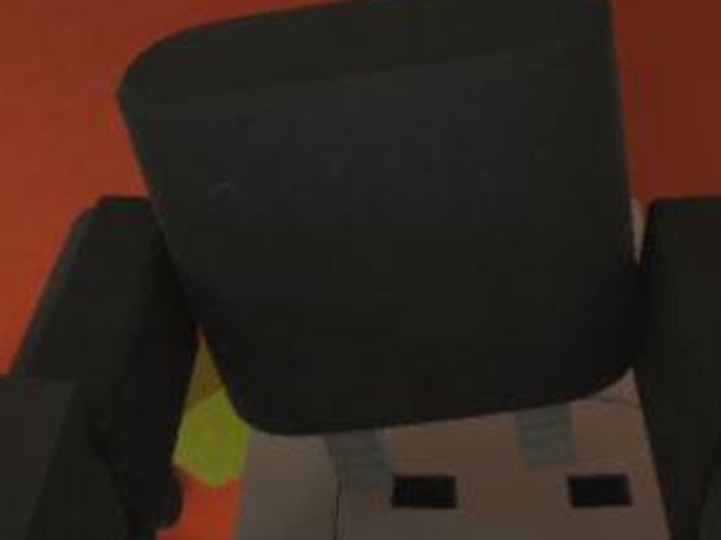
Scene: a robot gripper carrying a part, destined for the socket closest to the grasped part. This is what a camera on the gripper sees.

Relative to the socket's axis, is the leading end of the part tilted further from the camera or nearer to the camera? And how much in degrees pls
Further, 3°
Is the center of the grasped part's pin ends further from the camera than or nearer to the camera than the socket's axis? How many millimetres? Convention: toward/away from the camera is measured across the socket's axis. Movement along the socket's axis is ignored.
Nearer, 1.2 mm
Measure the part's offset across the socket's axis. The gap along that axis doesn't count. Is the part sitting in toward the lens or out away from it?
in
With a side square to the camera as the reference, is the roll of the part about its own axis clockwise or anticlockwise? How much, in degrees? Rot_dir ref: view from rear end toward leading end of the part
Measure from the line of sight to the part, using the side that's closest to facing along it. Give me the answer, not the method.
Clockwise, 8°
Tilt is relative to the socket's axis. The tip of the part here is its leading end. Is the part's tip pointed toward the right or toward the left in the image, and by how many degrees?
Toward the right, 13°
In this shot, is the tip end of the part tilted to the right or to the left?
It's tilted to the right.
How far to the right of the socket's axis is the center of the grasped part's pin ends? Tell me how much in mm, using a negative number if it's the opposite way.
-7.0
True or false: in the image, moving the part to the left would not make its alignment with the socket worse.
False
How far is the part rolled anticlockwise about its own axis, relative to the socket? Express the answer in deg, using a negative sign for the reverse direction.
0
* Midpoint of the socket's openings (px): (512,492)
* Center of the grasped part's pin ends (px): (458,469)
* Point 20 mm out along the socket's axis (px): (531,383)
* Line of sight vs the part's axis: 40°
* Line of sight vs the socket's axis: 40°
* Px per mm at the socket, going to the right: 8.0
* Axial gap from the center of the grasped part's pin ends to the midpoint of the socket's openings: 4.7 mm
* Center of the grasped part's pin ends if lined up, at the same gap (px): (516,469)
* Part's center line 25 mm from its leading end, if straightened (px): (476,320)
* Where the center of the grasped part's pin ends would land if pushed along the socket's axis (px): (455,492)
